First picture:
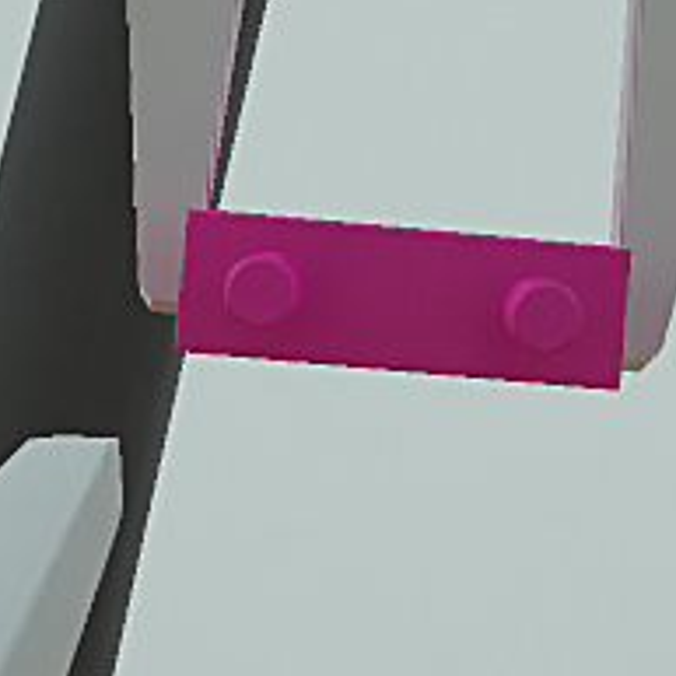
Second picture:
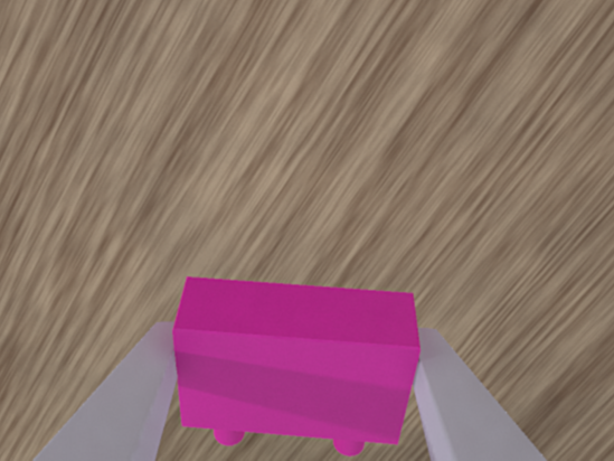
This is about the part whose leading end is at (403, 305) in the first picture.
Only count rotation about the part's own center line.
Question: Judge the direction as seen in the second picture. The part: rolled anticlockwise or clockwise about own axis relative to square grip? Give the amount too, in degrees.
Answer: Clockwise, 2°
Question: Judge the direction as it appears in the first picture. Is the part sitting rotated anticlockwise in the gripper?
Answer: Yes
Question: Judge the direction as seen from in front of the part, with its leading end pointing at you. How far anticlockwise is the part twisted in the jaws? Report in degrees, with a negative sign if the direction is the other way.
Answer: 2
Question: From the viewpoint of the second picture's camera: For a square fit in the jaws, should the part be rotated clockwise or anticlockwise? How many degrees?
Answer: Anticlockwise, 2°
